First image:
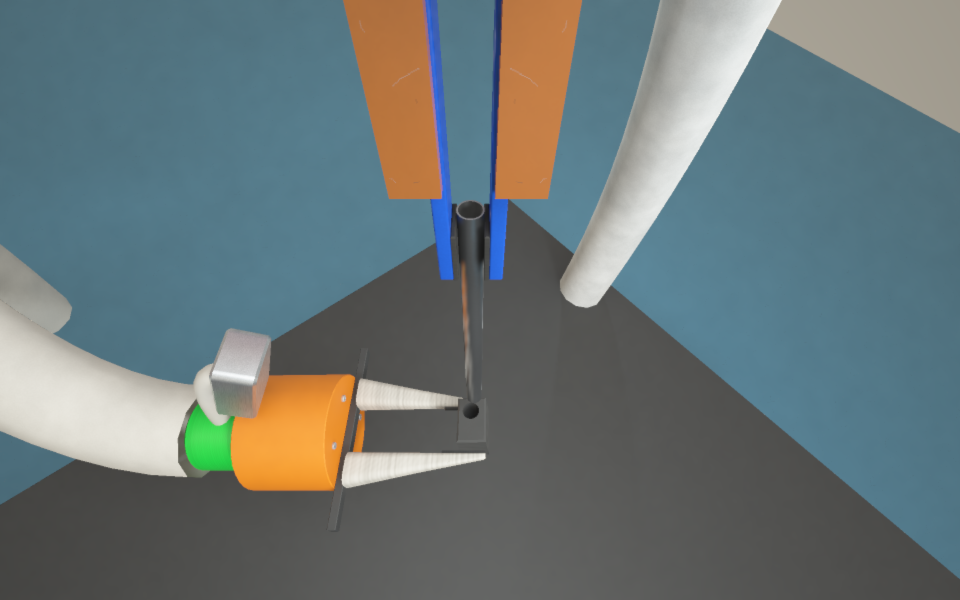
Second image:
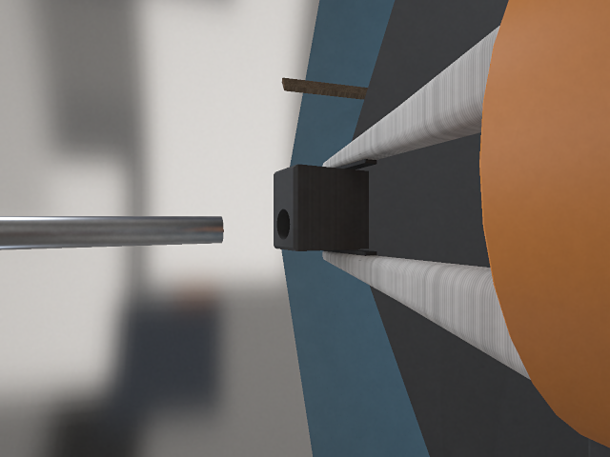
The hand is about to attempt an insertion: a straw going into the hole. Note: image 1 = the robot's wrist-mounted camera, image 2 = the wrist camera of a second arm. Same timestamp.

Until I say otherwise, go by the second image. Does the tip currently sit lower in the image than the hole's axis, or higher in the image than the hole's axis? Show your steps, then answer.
Tip at (221, 229), hole at (283, 224)
Gap along the axis ≈ 22.4 mm
Pushed straight in, it lands at (278, 229)
Its miss has a component of 5.2 px down in the image
Scale that way ≈ 2.6 px/mm
Offset = 5.2 / 2.6 = 2.0 mm
Answer: lower
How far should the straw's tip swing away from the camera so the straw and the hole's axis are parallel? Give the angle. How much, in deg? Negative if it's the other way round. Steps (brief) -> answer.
Tip at (221, 229)
50 mm back along its center line: (53, 232)
If it were straight, that would be at (49, 229)
The difference has a component of 2.5 px away from the camera
At about 0.55 px/mm, that's 2.5 / 0.55 = 4.5 mm
Its back end leans asin(4.5 / 50) = 5° that way, so its tip points towards the camera
Answer: 5
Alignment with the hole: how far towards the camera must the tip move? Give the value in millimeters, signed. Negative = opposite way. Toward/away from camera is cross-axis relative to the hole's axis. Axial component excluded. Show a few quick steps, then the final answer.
The second image: tip at (221, 229), hole at (283, 224)
The first image: tip at (474, 395), hole at (470, 410)
Let g be the gap along the axis, d the offset away from the second image's camera, and s the offset downward in the second image
s ≈ 2.0 mm
In the second image it looks 22.2 mm out along the axis: 0.91 g + 0.42 d = 22.2
In the first image it looks 4.9 mm across the axis (right is positive): 0.95 d + 0.31 s = 4.9
Solving: g = 22.3 mm, d = 4.5 mm
Answer: 4.5
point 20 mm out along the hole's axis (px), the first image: (467, 400)
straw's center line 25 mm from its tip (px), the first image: (473, 380)
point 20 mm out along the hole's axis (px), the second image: (231, 224)
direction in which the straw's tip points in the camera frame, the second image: [0.92, -0.02, 0.40]
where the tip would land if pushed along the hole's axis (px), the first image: (477, 407)
